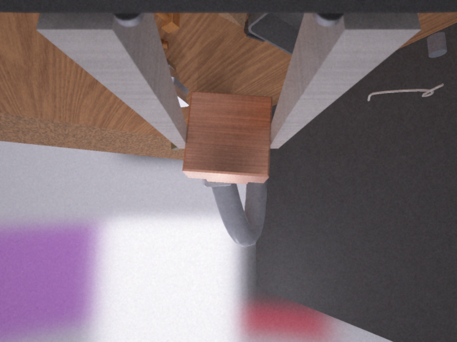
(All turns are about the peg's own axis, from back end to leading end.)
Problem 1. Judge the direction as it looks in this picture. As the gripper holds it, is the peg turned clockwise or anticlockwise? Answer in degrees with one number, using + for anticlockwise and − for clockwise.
-4

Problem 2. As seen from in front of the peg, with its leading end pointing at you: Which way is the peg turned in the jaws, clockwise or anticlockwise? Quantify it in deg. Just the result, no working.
anticlockwise, 4°

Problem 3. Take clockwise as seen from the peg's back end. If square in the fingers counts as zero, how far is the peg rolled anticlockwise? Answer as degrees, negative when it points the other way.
-4

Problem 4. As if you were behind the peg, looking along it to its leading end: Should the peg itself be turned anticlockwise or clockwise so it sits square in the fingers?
anticlockwise
